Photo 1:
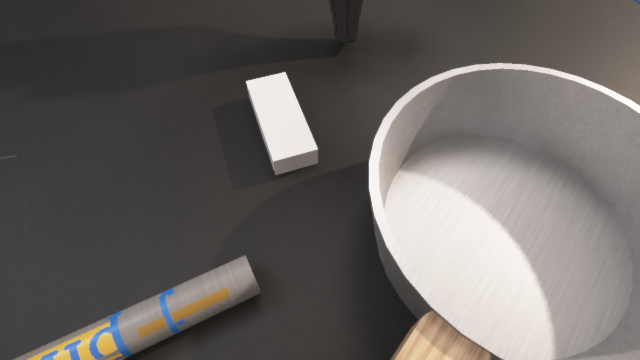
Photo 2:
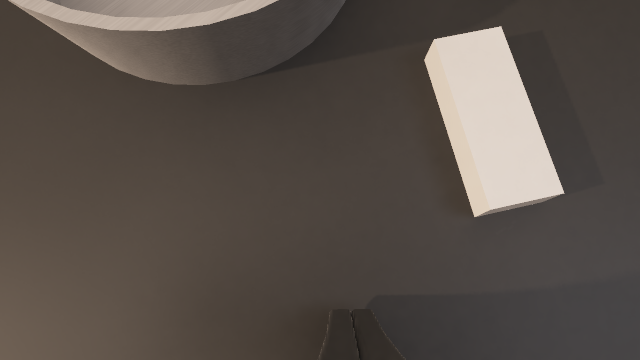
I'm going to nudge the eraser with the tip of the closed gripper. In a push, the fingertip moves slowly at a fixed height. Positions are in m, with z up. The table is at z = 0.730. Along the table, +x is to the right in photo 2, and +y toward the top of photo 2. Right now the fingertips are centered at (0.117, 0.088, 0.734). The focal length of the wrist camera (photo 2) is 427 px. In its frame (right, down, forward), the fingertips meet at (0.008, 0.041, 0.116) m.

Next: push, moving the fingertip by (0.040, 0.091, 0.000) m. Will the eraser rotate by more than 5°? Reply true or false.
true
